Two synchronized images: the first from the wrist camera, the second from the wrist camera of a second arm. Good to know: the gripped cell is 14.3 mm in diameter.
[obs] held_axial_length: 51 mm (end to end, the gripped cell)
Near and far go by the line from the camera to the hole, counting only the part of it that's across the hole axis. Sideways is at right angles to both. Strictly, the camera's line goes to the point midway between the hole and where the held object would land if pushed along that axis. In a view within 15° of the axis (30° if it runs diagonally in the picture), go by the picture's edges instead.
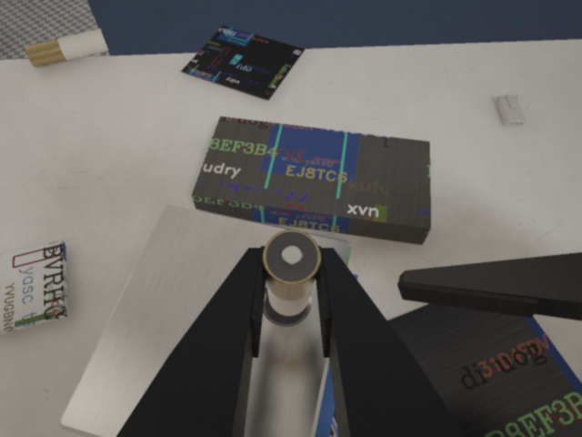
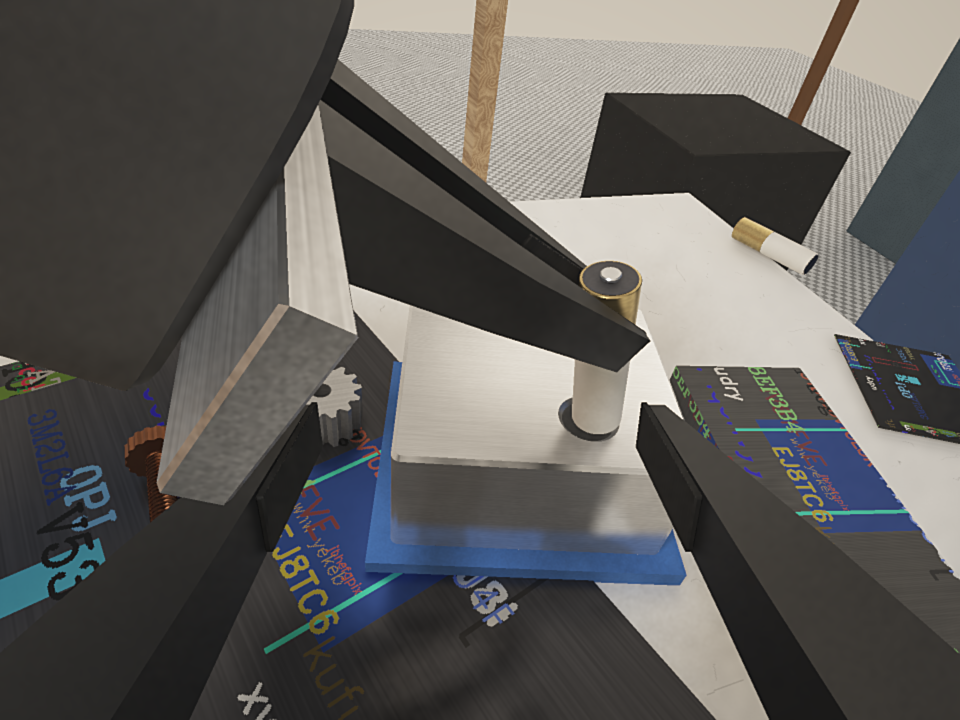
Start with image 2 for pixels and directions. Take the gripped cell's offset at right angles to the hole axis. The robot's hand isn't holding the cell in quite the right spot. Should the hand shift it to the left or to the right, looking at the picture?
It should shift it to the left.

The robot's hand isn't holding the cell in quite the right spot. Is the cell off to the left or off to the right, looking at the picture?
It's off to the right.

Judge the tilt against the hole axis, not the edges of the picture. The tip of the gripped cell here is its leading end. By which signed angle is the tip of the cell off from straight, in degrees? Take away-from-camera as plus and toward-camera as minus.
+8°

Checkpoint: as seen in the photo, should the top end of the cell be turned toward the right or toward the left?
right

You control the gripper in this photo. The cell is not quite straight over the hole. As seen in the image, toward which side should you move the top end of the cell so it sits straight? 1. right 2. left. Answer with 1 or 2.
1

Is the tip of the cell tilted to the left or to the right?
The tip is tilted to the right.
